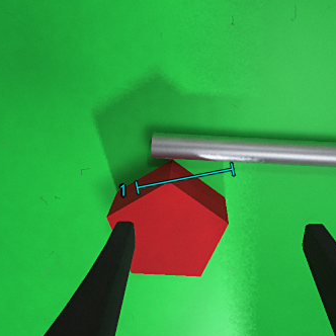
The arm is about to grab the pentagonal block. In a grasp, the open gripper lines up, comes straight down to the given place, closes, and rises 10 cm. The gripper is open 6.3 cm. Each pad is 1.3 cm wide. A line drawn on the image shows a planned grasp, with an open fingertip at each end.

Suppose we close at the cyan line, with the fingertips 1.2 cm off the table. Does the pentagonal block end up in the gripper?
No.
